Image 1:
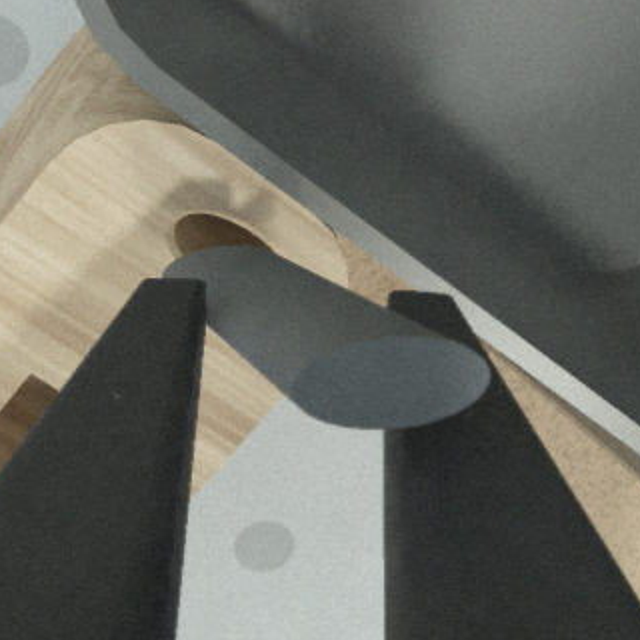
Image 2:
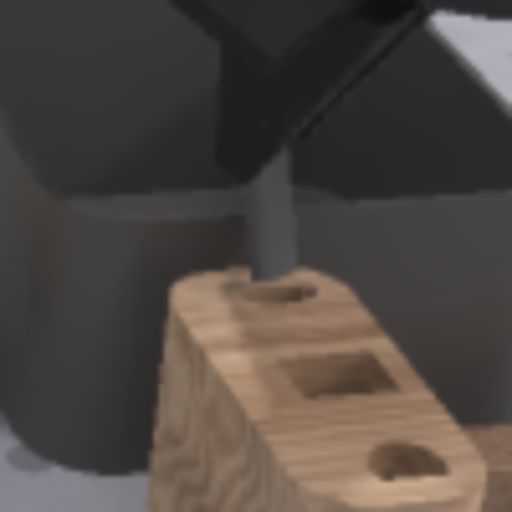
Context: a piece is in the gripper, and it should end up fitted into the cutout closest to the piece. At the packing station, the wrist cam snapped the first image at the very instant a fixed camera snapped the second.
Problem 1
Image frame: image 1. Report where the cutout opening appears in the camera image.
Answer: [233, 261]
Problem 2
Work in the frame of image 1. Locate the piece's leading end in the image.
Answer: [227, 275]
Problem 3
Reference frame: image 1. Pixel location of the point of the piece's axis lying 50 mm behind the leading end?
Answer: [383, 377]
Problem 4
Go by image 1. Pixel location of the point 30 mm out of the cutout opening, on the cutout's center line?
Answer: [259, 408]
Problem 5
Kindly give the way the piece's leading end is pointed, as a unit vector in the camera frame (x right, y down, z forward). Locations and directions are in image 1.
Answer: [-0.27, -0.08, 0.96]
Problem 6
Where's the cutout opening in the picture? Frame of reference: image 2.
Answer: [276, 292]
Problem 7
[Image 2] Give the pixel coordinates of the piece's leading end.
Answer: [274, 274]
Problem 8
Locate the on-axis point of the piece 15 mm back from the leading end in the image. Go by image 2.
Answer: [268, 198]
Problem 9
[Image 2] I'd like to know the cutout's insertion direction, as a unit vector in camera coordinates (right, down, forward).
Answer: [-0.06, 0.92, 0.39]
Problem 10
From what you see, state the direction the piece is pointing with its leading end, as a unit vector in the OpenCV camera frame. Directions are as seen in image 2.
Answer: [0.09, 0.99, 0.10]
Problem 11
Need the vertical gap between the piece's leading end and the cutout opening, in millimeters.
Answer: 4 mm
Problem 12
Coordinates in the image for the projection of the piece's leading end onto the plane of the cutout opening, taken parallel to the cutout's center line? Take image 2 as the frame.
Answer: [271, 293]
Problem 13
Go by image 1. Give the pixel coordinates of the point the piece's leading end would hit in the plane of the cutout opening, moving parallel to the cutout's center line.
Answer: [224, 258]
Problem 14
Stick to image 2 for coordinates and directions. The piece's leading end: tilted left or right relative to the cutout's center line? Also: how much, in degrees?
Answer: Right, 12°
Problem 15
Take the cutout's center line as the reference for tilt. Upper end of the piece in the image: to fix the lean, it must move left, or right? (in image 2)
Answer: right
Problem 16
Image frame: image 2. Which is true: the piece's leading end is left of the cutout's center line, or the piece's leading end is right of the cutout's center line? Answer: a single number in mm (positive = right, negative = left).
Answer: -1
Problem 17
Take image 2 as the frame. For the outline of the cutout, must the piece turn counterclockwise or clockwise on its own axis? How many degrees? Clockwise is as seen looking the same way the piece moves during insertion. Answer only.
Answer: Clockwise, 37°
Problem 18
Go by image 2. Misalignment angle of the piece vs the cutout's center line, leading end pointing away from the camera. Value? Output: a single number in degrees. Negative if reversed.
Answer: -16
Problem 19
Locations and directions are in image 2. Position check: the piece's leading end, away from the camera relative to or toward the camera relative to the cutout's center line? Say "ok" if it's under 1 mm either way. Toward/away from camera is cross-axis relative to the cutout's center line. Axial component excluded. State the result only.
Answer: ok
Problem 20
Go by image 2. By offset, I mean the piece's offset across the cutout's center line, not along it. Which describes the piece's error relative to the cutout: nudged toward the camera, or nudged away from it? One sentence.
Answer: It's nudged toward the camera.
